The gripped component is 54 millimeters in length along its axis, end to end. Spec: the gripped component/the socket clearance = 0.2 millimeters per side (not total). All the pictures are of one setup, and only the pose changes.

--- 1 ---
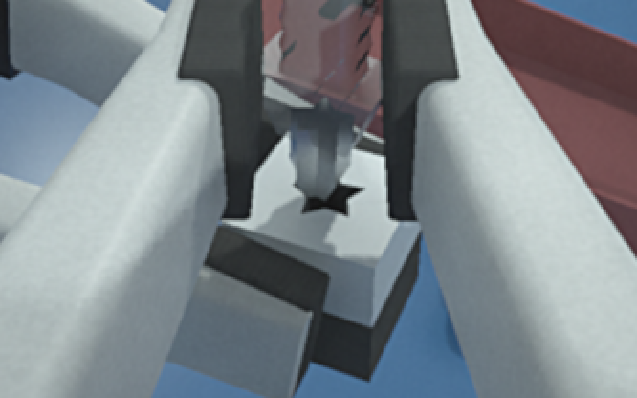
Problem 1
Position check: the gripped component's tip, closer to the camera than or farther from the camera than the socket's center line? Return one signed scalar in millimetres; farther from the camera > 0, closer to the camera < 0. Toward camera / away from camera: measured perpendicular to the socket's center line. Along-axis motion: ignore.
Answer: -0.5
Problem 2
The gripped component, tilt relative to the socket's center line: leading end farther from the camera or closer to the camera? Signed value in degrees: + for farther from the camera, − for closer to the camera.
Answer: 1.1

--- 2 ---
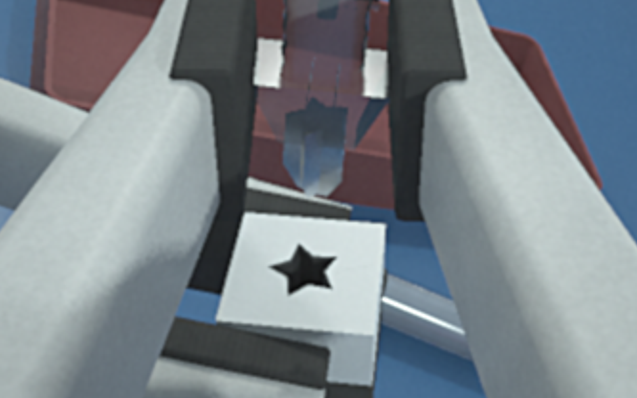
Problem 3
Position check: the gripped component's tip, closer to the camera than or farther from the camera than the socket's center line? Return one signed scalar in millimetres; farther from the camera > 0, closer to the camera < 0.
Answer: 0.4
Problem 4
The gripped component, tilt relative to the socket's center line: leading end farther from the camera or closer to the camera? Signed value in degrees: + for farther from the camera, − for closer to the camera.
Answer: 0.6

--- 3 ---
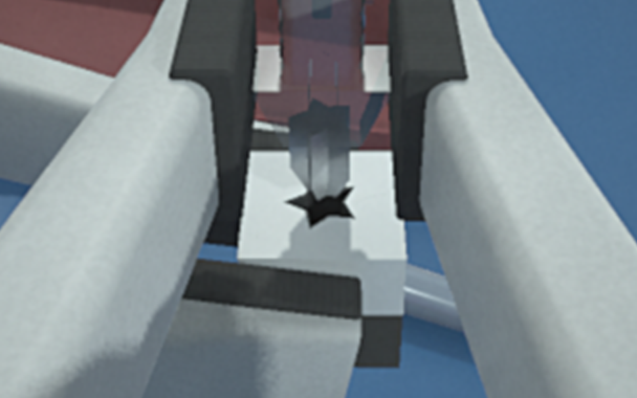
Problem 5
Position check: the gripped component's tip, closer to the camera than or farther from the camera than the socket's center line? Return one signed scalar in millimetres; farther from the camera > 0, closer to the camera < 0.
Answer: 0.0
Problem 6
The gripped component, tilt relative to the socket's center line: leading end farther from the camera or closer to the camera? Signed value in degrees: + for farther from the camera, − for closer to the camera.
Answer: 0.0

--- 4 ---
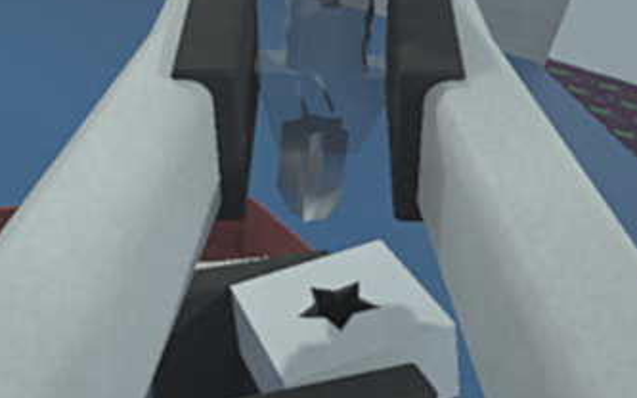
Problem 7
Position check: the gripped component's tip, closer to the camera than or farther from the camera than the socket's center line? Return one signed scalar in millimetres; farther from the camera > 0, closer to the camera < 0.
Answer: 7.1
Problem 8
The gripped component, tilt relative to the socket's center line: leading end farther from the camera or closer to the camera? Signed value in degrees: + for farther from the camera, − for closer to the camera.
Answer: -5.1
